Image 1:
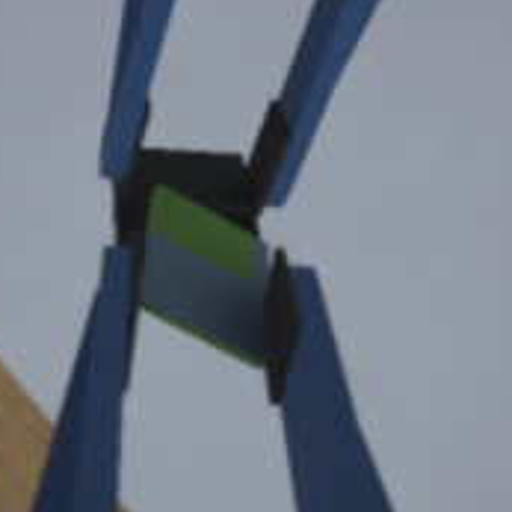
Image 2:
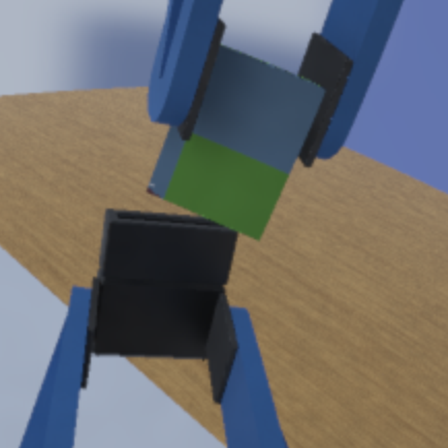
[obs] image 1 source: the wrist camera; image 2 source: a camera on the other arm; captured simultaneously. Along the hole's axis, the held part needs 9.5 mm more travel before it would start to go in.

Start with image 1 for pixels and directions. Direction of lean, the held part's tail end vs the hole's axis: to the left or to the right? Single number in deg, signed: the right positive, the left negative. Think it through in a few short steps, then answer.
Leading end at x=212, y=217
30 mm back along its center line: x=201, y=326
If it were straight, that would be at x=232, y=341
The difference has a component of 28.4 px to the left
At about 6.28 px/mm, that's 28.4 / 6.28 = 4.5 mm
Its tail end leans asin(4.5 / 30) = 9° that way, so its leading end points to the right
So: -9
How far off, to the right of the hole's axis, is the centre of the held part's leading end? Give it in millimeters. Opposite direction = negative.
5.7
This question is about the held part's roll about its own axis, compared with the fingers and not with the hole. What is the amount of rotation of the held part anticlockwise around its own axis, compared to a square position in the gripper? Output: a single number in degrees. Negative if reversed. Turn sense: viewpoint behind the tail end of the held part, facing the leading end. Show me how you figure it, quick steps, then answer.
Across its leading end, its midline runs from x=156, y=186 to x=265, y=247
Square in the fingers, that would run from x=148, y=207 to x=276, y=228
So it's rolled about 24° clockwise
So: -24
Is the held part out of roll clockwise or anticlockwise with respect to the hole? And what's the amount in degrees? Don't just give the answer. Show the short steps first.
Across its leading end, its midline runs from x=156, y=186 to x=265, y=247
Matched to the hole, that would run from x=148, y=206 to x=276, y=228
So it's rolled about 23° clockwise
So: clockwise, 23°
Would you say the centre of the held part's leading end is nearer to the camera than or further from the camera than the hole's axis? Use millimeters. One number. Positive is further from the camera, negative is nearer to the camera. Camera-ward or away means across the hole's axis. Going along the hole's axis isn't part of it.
-21.5
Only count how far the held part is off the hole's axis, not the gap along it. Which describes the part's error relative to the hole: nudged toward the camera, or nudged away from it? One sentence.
It's nudged toward the camera.
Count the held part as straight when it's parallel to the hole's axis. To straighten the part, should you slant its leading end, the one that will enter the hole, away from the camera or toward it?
toward
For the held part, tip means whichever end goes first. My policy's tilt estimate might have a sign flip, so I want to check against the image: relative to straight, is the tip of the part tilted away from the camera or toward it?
The tip is tilted away from the camera.
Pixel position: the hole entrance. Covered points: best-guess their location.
x=190, y=267
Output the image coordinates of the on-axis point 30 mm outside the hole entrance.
x=204, y=380
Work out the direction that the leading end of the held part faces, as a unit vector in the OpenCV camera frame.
[0.12, -0.59, 0.80]
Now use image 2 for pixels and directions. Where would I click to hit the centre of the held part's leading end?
x=203, y=215
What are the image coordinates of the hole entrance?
x=172, y=219
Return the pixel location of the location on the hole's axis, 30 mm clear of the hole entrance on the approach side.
x=192, y=92
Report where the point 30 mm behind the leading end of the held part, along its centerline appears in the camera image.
x=260, y=72
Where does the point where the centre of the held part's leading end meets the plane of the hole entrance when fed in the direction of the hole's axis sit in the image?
x=194, y=259
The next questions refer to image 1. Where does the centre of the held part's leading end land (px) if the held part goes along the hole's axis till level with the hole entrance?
x=207, y=184
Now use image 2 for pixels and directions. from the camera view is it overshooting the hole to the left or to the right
to the right
